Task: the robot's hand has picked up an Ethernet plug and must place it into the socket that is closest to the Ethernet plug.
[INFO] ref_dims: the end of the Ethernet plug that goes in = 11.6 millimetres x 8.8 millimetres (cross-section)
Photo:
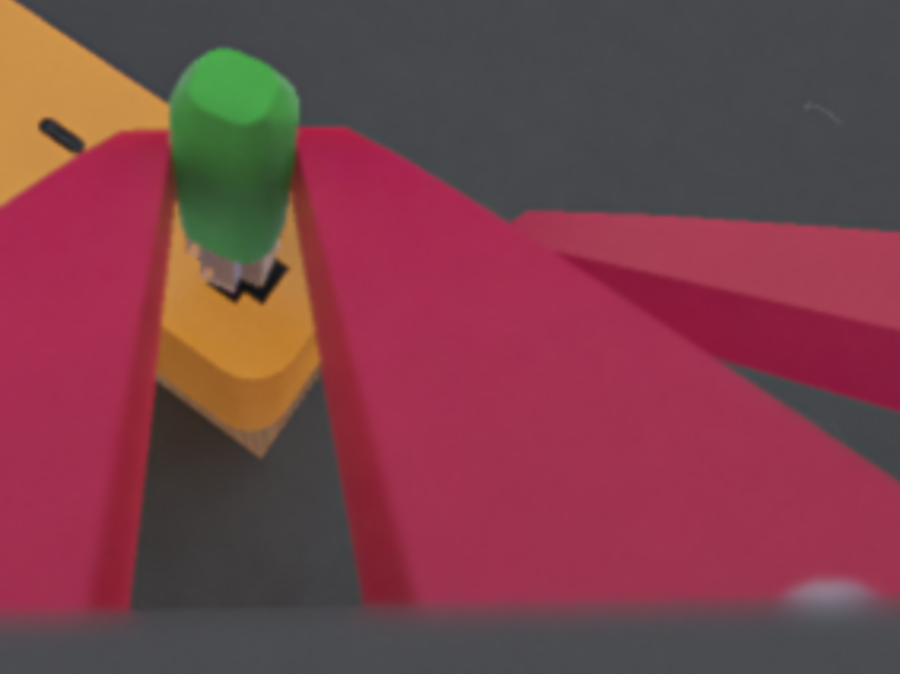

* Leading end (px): [233, 250]
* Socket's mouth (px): [243, 263]
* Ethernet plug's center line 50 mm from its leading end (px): [233, 109]
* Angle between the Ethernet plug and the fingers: 35.8°
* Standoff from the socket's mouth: 8.5 mm
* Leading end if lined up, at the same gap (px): [243, 245]
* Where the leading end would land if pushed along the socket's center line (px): [233, 268]
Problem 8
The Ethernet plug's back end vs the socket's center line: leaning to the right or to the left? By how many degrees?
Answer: 0.0°
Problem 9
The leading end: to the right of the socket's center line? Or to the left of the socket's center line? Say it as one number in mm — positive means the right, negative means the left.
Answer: -1.5
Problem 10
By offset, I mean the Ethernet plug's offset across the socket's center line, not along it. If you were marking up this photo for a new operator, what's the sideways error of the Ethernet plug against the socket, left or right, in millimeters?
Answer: Left, 1.5 mm
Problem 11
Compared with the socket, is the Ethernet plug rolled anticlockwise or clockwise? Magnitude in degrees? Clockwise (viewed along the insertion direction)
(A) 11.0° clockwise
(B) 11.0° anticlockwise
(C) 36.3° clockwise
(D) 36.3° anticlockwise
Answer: B
